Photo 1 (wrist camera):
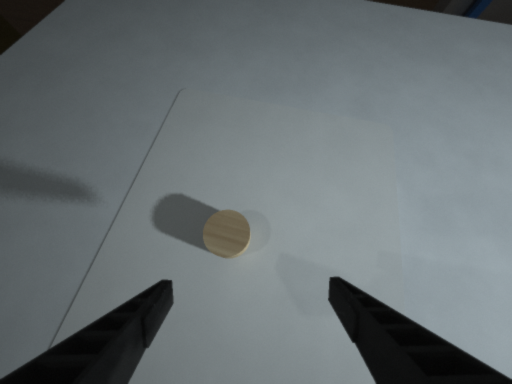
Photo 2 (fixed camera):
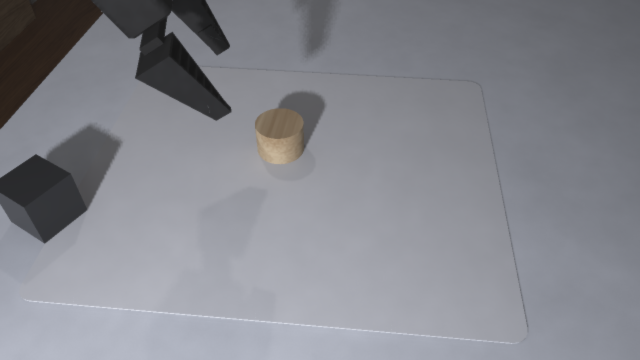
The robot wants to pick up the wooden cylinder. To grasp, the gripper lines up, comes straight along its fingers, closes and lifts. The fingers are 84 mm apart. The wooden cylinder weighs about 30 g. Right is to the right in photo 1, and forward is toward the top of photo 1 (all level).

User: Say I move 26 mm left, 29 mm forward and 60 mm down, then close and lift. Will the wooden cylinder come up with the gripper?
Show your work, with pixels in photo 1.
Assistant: Open fingertips: (175, 246) and (269, 244)
Their height above the table: 38 mm
Way in: clear.
Between the pads: nothing. They close 4 mm short of it.
Answer: No.
